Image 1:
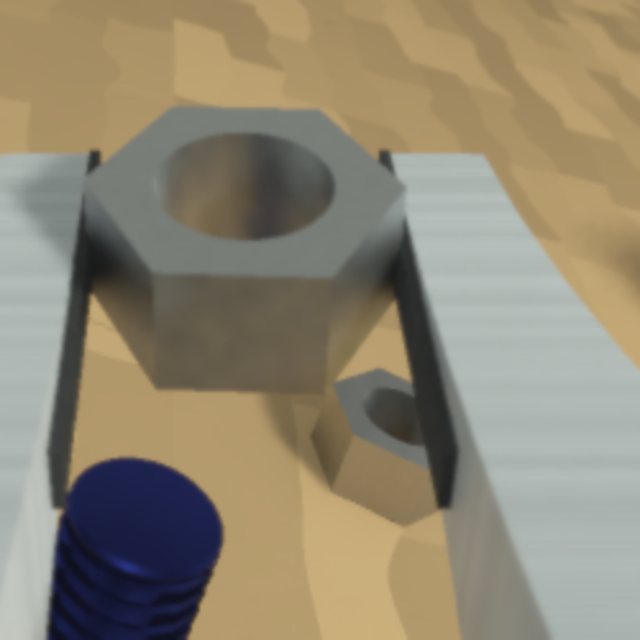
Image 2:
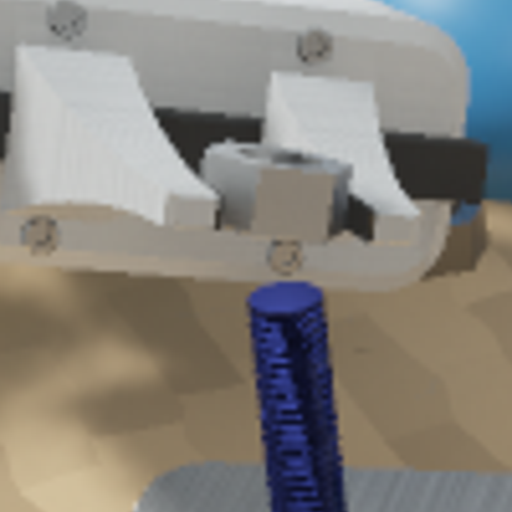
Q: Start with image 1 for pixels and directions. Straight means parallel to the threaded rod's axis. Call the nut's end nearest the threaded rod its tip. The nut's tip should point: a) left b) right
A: a
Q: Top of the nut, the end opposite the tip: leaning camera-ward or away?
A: Camera-ward
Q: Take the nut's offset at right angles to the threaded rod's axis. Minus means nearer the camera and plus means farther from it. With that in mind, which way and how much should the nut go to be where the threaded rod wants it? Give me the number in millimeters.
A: -6 mm
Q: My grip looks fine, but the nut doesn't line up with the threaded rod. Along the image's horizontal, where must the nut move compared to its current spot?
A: To the left of it.
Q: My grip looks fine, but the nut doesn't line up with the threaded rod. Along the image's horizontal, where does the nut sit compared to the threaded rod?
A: To the right of it.
